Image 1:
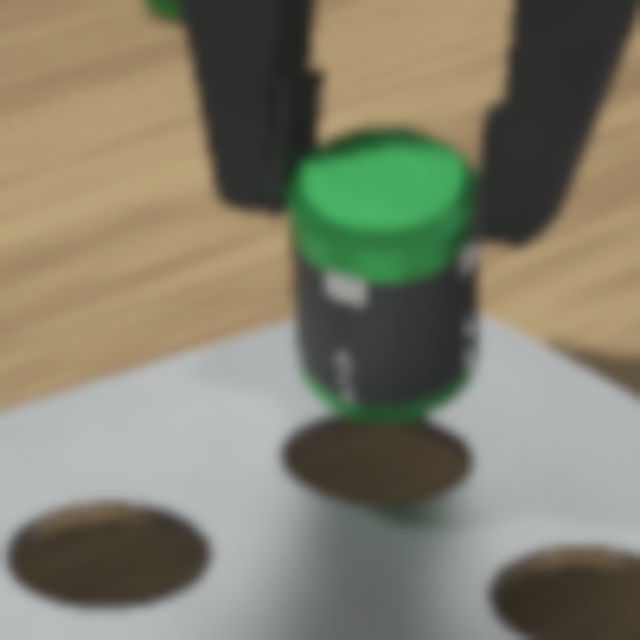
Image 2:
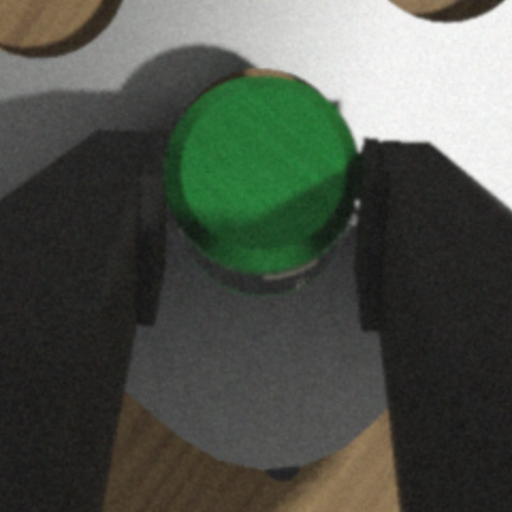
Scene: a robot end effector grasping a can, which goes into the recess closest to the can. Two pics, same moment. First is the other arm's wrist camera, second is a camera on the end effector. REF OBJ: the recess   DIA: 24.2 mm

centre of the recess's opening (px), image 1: [377, 456]
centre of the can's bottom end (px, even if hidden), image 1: [388, 368]
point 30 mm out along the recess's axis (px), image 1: [387, 233]
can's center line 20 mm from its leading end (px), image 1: [384, 246]
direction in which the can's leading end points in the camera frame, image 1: [0.05, 0.65, 0.76]
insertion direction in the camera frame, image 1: [-0.02, 0.84, 0.54]
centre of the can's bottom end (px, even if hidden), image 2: [263, 212]
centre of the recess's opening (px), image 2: [261, 156]
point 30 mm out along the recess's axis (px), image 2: [260, 181]
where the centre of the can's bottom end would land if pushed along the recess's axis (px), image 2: [263, 204]
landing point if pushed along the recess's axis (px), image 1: [385, 431]

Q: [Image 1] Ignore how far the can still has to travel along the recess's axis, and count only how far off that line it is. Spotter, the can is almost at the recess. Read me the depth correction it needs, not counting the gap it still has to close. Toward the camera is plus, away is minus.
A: +6.5 mm

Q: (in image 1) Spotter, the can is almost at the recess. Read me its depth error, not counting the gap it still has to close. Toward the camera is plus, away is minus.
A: -6.5 mm

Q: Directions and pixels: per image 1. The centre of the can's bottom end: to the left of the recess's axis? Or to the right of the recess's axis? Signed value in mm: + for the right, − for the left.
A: 0.8

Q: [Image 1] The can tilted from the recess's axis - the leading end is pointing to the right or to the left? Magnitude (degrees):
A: 3.1° right

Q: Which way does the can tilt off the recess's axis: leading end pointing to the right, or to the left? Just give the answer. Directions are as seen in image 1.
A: right

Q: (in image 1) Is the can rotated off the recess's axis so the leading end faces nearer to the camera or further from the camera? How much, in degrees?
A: 16.8° further

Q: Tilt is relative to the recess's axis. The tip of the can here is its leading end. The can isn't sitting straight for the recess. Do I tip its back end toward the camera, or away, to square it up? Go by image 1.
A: Away

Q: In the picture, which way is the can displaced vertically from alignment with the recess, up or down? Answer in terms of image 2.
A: Down
